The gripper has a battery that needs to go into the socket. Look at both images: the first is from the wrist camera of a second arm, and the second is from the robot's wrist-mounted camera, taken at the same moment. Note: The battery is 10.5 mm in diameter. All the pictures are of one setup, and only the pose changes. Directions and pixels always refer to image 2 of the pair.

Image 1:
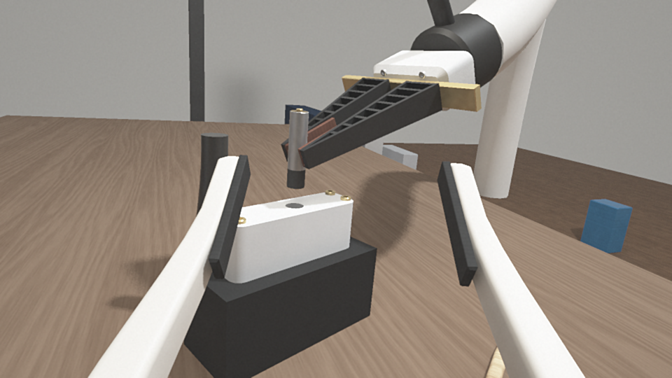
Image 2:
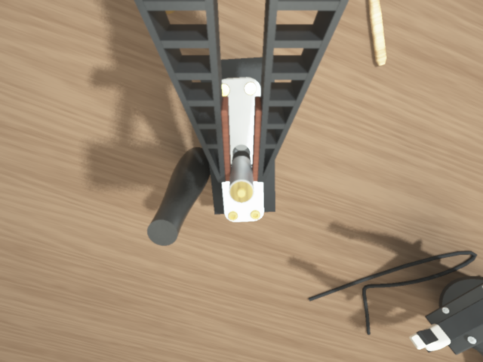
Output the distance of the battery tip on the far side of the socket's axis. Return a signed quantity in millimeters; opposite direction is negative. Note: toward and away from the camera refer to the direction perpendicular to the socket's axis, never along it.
0.0
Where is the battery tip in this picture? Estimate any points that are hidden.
(241, 159)
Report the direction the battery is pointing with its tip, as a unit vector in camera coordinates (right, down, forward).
[0.00, -0.38, 0.93]

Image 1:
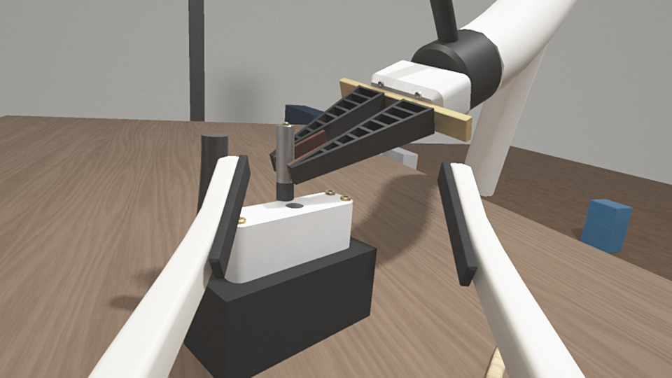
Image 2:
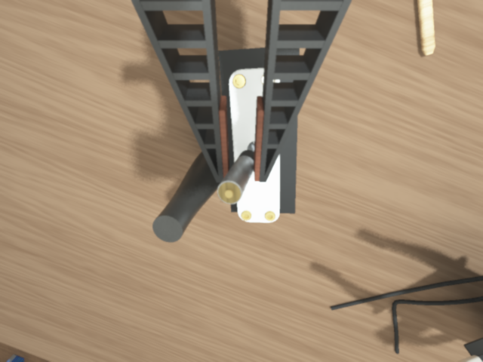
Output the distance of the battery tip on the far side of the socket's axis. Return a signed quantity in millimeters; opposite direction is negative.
5.3
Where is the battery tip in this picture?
(248, 158)
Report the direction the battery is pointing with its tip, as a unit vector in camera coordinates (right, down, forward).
[0.20, -0.39, 0.90]

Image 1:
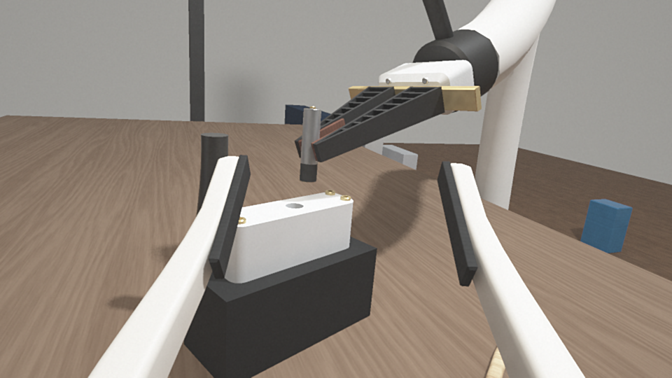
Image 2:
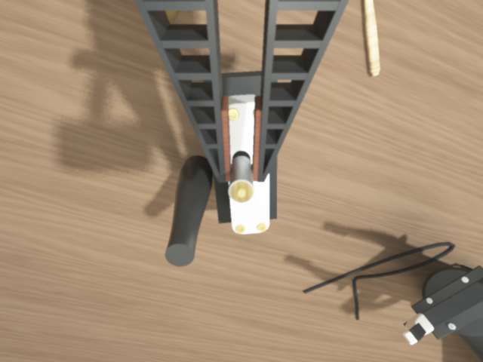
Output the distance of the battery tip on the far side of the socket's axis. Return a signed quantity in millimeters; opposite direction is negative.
-14.2
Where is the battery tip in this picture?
(241, 159)
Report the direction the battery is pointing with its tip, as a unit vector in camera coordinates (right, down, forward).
[0.00, -0.38, 0.93]

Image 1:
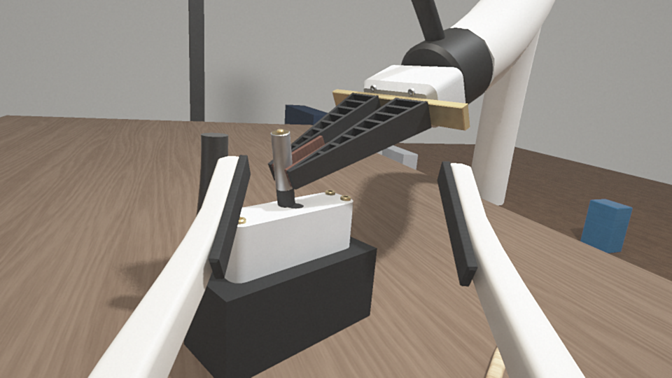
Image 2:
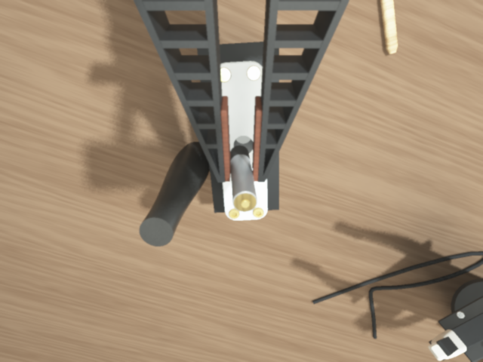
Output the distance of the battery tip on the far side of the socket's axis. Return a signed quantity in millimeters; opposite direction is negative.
4.3
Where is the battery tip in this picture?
(239, 153)
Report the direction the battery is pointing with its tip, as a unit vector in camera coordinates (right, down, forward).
[-0.06, -0.54, 0.84]

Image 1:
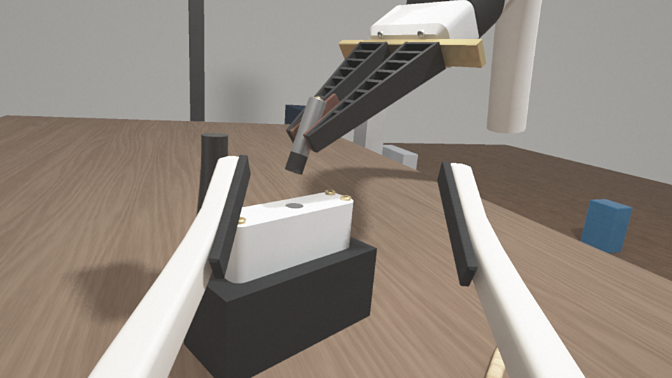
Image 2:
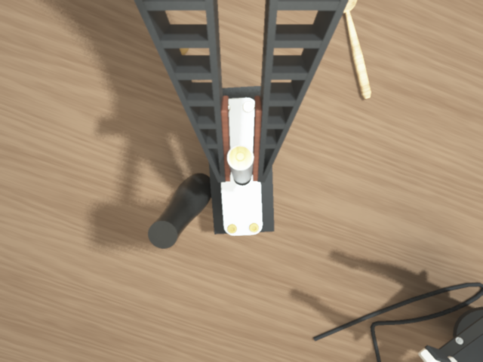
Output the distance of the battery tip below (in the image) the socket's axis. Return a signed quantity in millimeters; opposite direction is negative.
3.2
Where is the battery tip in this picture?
(242, 176)
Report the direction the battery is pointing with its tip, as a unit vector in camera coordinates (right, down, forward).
[0.02, 0.16, 0.99]
